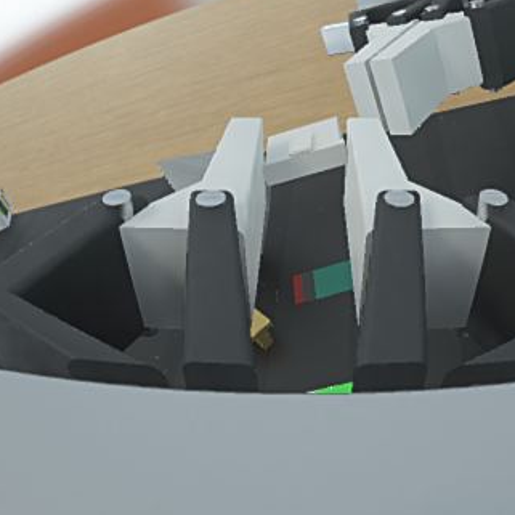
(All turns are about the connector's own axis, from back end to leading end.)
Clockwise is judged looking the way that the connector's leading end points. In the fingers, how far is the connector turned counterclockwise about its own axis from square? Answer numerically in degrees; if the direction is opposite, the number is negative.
18
